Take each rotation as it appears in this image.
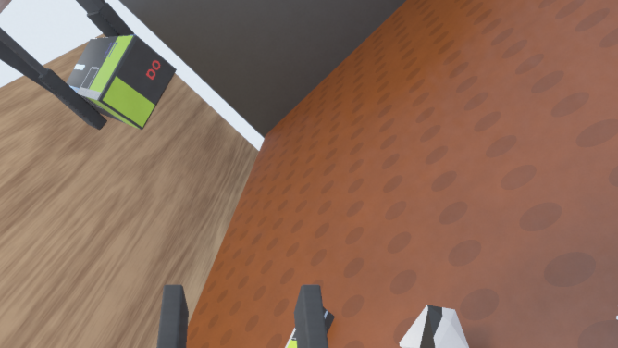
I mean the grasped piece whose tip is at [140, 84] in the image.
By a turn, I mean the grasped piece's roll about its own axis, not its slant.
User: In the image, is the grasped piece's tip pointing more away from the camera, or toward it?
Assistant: toward
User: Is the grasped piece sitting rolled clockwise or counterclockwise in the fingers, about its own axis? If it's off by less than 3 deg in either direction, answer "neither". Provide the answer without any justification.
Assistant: counterclockwise
